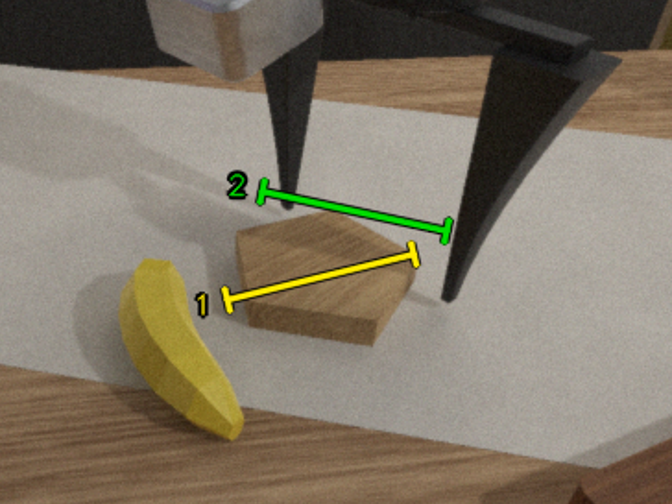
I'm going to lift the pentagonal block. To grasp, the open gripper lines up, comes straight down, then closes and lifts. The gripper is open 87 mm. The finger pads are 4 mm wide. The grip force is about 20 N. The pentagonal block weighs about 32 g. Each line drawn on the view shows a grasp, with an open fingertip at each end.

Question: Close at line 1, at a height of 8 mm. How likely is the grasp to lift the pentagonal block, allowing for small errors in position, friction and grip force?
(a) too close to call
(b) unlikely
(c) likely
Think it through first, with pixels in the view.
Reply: Open fingertips: (227, 299) and (413, 254)
Way in: clear.
The fingers overlap it by 5 mm from their tips.
Width at the pads: 73 mm
Once gripped, the pads press on it about 20° from head-on.
Weight: about 32 g
Center of mass: (321, 273), 4 mm horizontally from the middle of where it's gripped
The pads can hold that.
Answer: c
